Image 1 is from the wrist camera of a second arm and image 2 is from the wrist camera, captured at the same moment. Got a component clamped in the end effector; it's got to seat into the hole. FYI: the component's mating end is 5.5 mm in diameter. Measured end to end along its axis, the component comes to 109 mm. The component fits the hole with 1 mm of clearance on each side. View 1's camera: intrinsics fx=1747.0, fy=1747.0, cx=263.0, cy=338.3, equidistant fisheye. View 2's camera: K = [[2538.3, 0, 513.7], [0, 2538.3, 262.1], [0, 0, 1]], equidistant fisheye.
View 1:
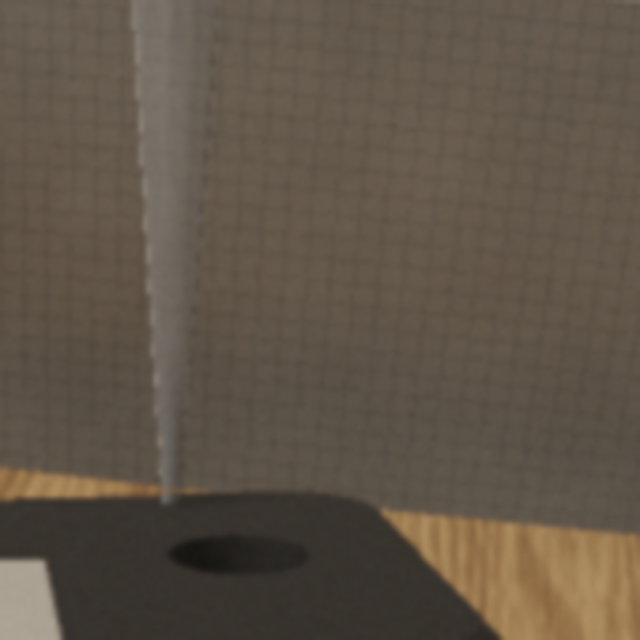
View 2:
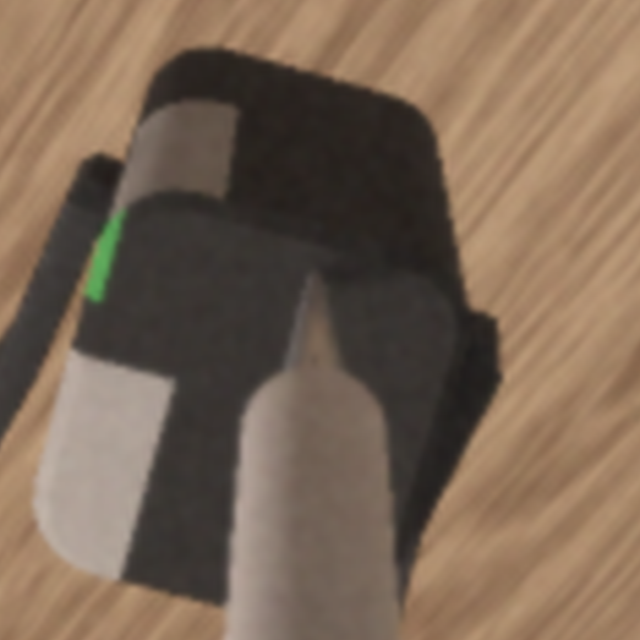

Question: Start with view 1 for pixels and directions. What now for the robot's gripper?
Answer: Shift the component 3.8 mm to the right and 10.5 mm nearer to the camera. Then slide it straight in.
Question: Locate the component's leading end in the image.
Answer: [172, 502]
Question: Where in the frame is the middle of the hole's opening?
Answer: [238, 554]
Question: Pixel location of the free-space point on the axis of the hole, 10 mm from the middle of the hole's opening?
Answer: [241, 369]
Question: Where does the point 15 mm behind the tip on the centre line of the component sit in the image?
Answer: [173, 248]
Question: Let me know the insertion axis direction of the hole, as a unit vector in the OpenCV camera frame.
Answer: [-0.01, 0.99, 0.16]
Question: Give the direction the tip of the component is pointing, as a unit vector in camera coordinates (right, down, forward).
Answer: [-0.01, 0.99, 0.16]
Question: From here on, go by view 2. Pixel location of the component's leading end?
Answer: [315, 278]
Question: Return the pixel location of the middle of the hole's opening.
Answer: [303, 415]
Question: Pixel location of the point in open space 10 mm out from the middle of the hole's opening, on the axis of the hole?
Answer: [302, 461]
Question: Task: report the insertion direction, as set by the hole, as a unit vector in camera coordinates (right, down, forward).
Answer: [-0.07, -0.28, 0.96]
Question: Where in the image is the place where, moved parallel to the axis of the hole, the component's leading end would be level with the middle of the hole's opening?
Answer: [315, 278]
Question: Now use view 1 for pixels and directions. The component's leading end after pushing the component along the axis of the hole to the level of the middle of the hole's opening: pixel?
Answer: [171, 504]
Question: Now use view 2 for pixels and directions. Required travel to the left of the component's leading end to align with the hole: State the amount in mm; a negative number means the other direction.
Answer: 0.7
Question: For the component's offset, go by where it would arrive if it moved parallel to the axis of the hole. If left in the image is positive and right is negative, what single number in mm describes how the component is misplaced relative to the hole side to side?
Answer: -0.7 mm
